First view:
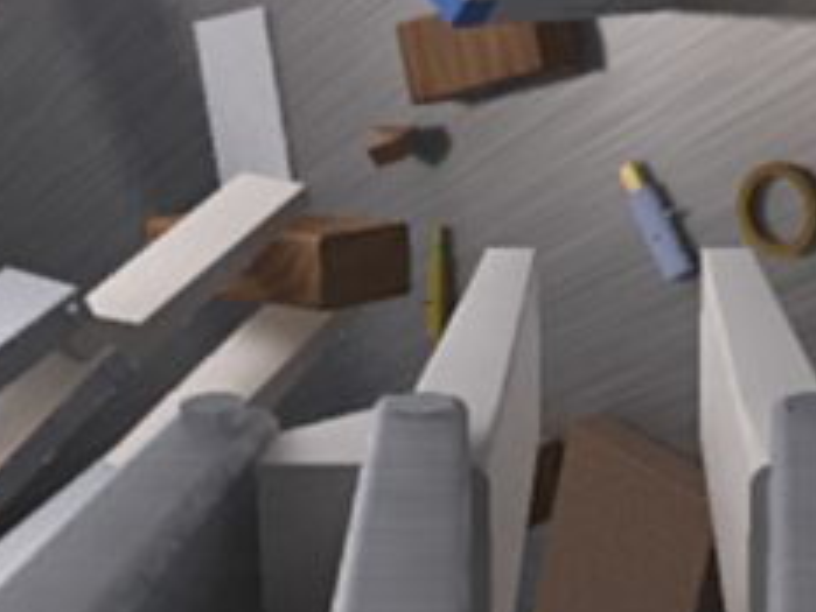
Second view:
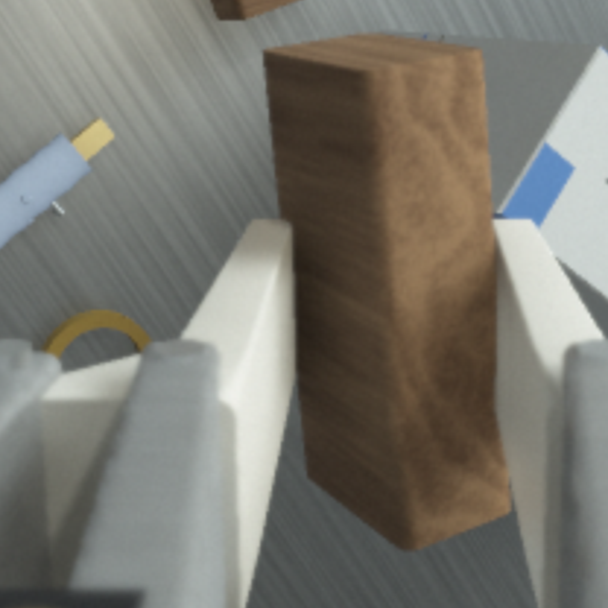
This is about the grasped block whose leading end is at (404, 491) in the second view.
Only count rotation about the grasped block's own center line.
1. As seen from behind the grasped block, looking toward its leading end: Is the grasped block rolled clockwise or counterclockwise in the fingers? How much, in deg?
counterclockwise, 31.5°
